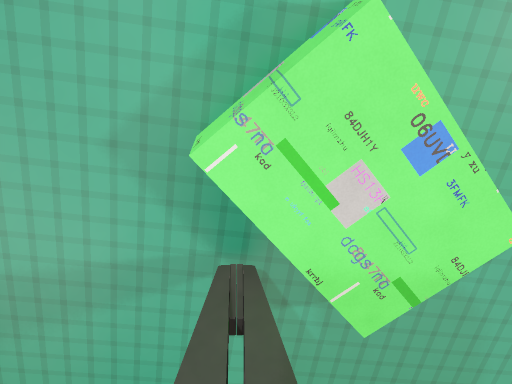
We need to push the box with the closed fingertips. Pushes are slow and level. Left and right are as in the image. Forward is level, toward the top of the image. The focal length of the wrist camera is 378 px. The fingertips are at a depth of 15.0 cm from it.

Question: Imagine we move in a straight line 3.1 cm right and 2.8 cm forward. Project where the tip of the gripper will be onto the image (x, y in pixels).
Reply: [319, 207]

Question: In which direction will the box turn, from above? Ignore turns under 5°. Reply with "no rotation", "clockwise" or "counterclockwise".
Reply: no rotation
